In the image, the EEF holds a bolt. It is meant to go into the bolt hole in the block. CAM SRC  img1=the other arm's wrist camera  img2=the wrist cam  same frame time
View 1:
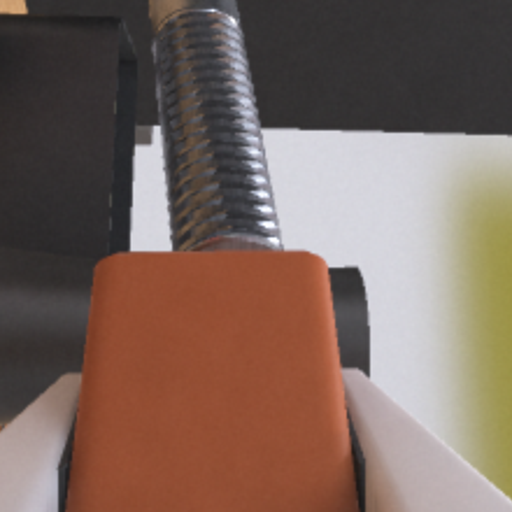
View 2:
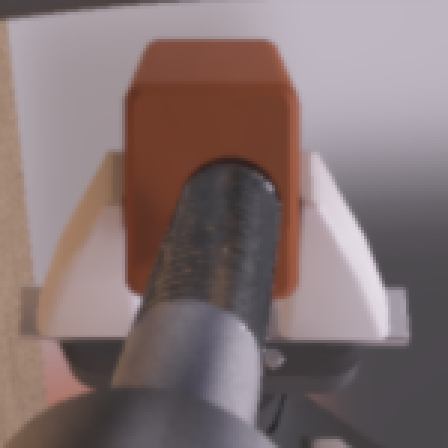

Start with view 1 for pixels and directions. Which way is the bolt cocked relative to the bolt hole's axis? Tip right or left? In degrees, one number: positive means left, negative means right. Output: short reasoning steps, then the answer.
Tip at (230, 271)
50 mm back along its center line: (201, 63)
If it were straight, that would be at (225, 81)
The difference has a component of 24.0 px left
At about 4.68 px/mm, that's 24.0 / 4.68 = 5.1 mm
Its tail end leans asin(5.1 / 50) = 6° that way, so its tip points right
So: -6
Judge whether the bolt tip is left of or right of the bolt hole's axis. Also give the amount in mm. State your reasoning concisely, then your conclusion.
Tip at (230, 271), bolt hole at (234, 318)
Gap along the axis ≈ 11.0 mm
Pushed straight in, it lands at (231, 326)
Its miss has a component of 2.5 px left
Scale that way ≈ 6.17 px/mm
Offset = 2.5 / 6.17 = 0.4 mm
So: Left, 0.4 mm
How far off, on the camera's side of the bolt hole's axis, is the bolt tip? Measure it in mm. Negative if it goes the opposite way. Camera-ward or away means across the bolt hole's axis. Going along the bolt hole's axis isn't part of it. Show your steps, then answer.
View 1: tip at (230, 271), bolt hole at (234, 318)
View 2: tip at (229, 212), bolt hole at (229, 207)
Let g be the gap along the axis, d the offset away from view 1's camera, and s the offset to the right in view 1
s ≈ -0.4 mm
In view 1 it looks 7.9 mm out along the axis: 0.82 g - 0.57 d = 7.9
In view 2 it looks 0.9 mm out along the axis: 0.26 g - 0.96 d + 0.08 s = 0.9
Solving: g = 11.0 mm, d = 2.0 mm
So: -2.0
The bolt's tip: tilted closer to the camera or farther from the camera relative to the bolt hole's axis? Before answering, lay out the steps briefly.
Tip at (230, 271)
50 mm back along its center line: (201, 63)
If it were straight, that would be at (225, 81)
The difference has a component of 19.7 px closer to the camera
At about 3.58 px/mm, that's 19.7 / 3.58 = 5.5 mm
Its tail end leans asin(5.5 / 50) = 6° that way, so its tip points farther from the camera
So: Farther
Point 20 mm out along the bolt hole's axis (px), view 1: (231, 222)
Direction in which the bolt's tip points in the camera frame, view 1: [0.13, 0.69, -0.71]
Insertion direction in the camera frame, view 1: [0.03, 0.61, -0.79]
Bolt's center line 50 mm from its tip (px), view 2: (198, 340)
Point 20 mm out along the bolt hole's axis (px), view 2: (231, 237)
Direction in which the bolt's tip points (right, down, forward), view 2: [0.15, -0.18, 0.97]
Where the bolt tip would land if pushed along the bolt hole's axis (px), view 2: (228, 196)
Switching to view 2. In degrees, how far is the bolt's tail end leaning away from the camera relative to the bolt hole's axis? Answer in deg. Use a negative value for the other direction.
6
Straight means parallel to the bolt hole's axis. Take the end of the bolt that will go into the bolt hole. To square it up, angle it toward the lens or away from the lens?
Away from the lens
